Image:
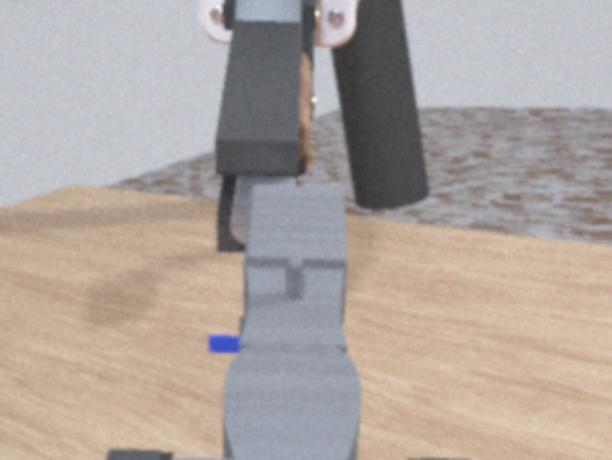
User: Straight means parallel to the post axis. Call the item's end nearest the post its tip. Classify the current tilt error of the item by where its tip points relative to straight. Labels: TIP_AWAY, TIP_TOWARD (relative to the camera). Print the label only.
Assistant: TIP_TOWARD
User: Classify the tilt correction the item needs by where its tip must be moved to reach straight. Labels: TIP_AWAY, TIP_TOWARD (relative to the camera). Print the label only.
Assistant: TIP_AWAY
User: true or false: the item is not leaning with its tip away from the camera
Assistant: true
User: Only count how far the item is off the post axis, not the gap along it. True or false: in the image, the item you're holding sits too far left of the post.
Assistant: False
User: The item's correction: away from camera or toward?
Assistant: Away from the camera.
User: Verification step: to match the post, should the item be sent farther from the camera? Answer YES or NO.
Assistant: YES
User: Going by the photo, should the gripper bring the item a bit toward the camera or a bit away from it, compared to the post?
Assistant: A bit away from the camera, 3 mm.
